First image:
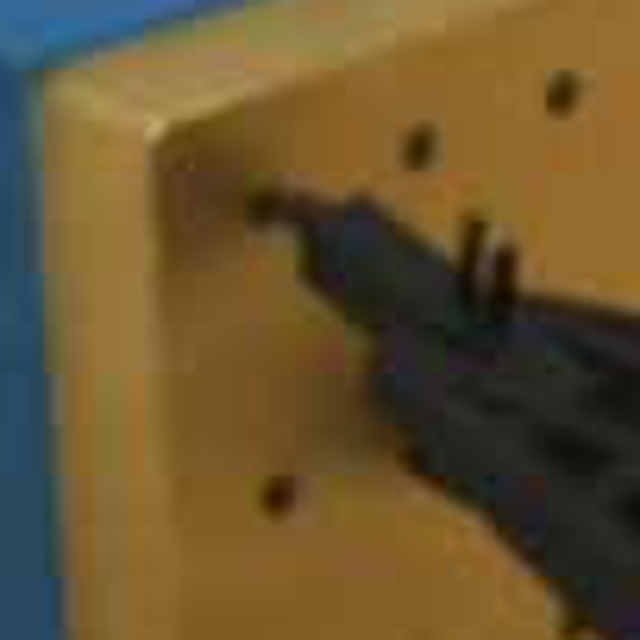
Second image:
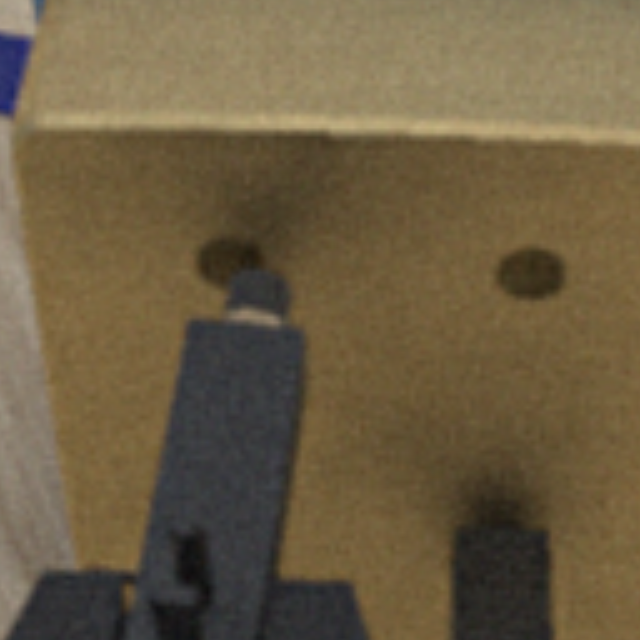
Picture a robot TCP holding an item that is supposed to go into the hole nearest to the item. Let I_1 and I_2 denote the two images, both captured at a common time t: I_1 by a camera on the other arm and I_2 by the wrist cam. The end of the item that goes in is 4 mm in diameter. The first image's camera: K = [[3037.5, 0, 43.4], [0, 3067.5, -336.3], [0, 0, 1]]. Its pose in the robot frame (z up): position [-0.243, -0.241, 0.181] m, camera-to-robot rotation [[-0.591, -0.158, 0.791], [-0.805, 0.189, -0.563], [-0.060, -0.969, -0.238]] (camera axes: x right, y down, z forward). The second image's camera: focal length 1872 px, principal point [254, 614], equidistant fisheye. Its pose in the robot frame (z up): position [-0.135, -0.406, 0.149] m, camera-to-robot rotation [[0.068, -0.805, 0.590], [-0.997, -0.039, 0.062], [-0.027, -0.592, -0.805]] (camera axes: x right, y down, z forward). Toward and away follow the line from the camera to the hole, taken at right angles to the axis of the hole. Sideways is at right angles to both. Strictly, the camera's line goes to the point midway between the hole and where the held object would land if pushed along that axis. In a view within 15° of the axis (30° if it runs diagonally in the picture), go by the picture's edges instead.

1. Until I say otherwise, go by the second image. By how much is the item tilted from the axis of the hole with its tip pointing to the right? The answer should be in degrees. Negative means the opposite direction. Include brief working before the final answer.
Tip at [261, 287]
20 mm back along its center line: [209, 581]
If it were straight, that would be at [236, 548]
The difference has a component of 23.5 px to the left
At about 18.52 px/mm, that's 23.5 / 18.52 = 1.3 mm
Its rear end leans asin(1.3 / 20) = 4° that way, so its tip points to the right
Answer: 4

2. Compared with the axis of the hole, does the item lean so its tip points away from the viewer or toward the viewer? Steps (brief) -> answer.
If it were straight, the item would be seen about 44° from end-on
It's seen about 54° from end-on
Its rear end leans 54 - 44 = 10° away from the viewer, so its tip points toward the viewer
Answer: Toward

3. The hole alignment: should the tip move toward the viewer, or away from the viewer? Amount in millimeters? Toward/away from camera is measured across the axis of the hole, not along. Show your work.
The second image: tip at [261, 287], hole at [230, 264]
The first image: tip at [298, 207], hole at [265, 207]
Let g be the gap along the axis, d the offset away from the second image's camera, and s the offset to the right in the second image
s ≈ 2.0 mm
In the second image it looks 1.2 mm out along the axis: 0.69 g + 0.73 d - 0.01 s = 1.2
In the first image it looks -1.1 mm across the axis (down is positive): 0.87 d - 0.49 s = -1.1
Solving: g = 1.9 mm, d = -0.1 mm
Answer: Away, 0.1 mm

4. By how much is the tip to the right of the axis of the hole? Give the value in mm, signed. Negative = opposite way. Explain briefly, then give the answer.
Tip at [261, 287], hole at [230, 264]
Gap along the axis ≈ 2.0 mm
Pushed straight in, it lands at [263, 265]
Its miss has a component of 32.4 px to the right
Scale that way ≈ 16.44 px/mm
Offset = 32.4 / 16.44 = 2.0 mm
Answer: 2.0
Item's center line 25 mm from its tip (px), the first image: [480, 357]
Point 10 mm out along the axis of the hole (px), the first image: [342, 243]
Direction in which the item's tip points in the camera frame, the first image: [-0.52, -0.34, 0.78]
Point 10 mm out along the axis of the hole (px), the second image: [217, 383]
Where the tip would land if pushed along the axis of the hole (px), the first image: [283, 200]
